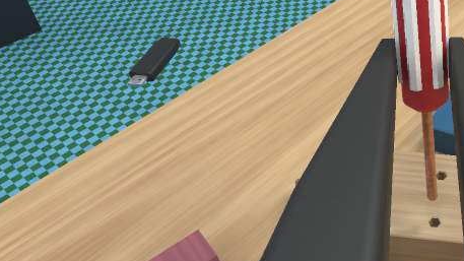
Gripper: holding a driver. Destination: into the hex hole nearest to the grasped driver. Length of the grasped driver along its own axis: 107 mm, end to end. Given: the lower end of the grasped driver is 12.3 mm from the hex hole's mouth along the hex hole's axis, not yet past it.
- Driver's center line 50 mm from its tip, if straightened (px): (429, 89)
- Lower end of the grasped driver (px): (432, 197)
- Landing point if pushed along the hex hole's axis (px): (433, 219)

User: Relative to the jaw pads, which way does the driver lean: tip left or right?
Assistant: Right
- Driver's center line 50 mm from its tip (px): (424, 72)

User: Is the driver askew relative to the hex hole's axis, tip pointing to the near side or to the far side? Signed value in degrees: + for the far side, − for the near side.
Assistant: -11

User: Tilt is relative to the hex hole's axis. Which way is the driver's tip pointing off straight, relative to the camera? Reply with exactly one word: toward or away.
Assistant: toward
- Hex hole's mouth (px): (434, 221)

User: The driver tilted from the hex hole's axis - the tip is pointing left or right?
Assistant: Right

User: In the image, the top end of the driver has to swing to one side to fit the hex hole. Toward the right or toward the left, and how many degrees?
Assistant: Toward the right, 2°

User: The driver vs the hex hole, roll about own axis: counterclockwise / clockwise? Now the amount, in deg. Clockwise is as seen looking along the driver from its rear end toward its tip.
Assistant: Hard to tell from this view: somewhere between 8° clockwise and 20° counterclockwise. I'd look again from closer, or from another side.

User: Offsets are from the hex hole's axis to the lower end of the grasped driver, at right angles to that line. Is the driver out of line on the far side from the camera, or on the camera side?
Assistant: On the far side from the camera, 0.9 mm.
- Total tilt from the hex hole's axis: 11°
